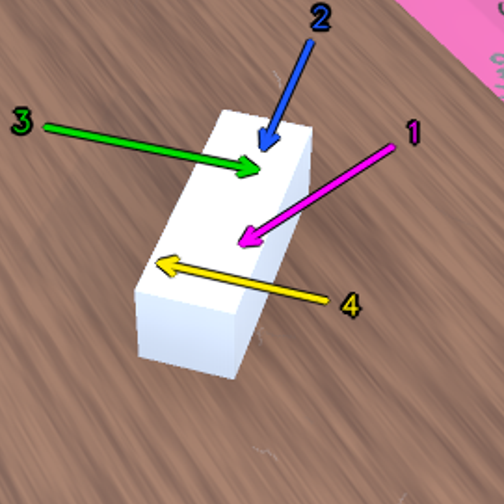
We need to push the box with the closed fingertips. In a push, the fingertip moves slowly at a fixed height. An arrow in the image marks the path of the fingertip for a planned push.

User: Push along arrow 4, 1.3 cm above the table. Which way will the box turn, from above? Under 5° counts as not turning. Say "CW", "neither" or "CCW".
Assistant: CW
